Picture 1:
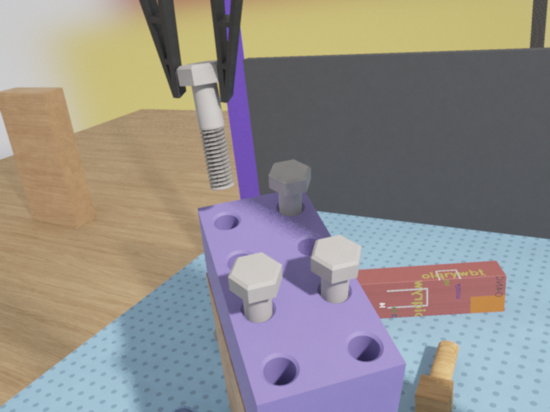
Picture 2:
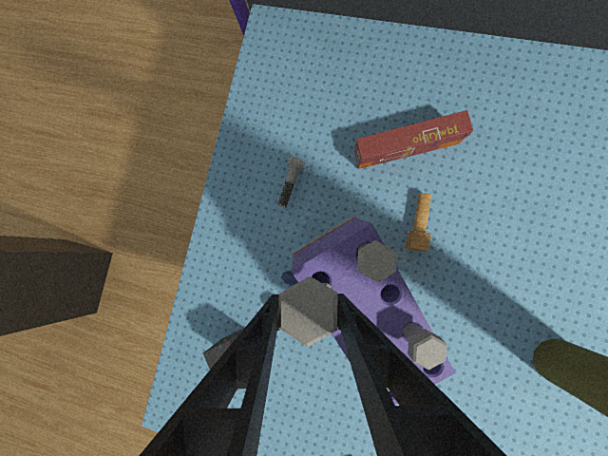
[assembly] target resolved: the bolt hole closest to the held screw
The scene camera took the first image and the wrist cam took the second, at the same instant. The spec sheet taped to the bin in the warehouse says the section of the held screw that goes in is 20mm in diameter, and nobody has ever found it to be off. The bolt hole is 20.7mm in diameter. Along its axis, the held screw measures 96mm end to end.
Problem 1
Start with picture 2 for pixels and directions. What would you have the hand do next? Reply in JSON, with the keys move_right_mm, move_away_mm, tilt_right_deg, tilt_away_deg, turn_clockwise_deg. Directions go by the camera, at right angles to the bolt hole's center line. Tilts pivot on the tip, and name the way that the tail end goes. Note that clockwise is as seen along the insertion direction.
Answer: {"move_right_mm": 0.0, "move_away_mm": 0.3, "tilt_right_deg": 6, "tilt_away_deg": 18, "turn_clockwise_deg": 0}
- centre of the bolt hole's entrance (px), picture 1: (226, 220)
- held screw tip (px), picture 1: (222, 186)
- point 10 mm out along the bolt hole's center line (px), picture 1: (225, 211)
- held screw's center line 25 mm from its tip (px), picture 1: (217, 156)
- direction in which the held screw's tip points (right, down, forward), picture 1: [0.14, 0.94, 0.33]
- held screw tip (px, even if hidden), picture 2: (323, 293)
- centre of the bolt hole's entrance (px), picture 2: (320, 281)
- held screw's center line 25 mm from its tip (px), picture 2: (320, 296)
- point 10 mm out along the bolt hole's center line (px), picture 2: (321, 284)
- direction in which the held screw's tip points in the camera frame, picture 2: [0.16, 0.10, 0.98]
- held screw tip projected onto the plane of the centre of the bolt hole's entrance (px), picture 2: (320, 281)
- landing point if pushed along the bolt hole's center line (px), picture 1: (226, 220)

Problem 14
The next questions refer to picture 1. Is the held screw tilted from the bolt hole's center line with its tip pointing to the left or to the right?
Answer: right

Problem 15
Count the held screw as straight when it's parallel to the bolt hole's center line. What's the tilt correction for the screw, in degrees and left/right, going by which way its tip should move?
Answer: 3° left
